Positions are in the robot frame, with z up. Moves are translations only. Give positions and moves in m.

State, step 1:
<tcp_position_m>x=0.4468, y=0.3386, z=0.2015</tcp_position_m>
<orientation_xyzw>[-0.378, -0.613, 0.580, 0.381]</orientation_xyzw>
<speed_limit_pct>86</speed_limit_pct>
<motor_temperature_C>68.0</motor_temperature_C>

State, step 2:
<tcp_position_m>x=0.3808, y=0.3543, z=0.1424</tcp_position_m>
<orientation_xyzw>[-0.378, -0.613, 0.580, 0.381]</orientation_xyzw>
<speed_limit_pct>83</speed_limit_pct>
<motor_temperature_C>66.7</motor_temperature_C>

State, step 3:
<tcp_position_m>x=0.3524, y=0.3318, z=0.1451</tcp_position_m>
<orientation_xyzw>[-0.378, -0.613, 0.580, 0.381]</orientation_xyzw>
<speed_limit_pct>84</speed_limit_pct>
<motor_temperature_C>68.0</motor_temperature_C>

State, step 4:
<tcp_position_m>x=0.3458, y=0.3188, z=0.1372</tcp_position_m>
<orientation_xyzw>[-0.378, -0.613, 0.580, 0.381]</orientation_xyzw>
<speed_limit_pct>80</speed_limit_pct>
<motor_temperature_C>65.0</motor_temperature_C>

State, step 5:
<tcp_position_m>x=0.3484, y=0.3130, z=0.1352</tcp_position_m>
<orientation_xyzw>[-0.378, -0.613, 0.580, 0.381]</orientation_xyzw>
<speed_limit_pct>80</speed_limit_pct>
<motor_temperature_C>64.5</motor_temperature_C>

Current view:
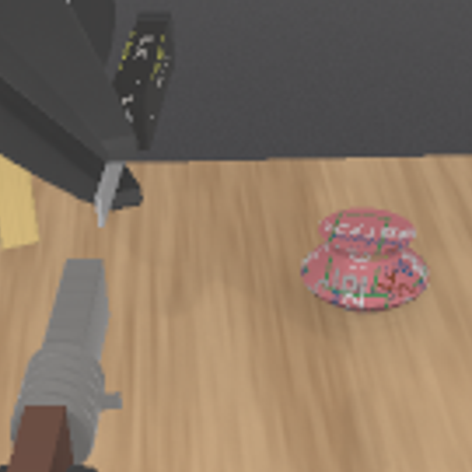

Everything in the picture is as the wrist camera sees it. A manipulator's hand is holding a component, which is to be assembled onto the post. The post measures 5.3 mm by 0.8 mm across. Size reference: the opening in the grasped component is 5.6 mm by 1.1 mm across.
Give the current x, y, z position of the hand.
x=0.3484, y=0.3130, z=0.1352

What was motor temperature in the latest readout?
64.5 C
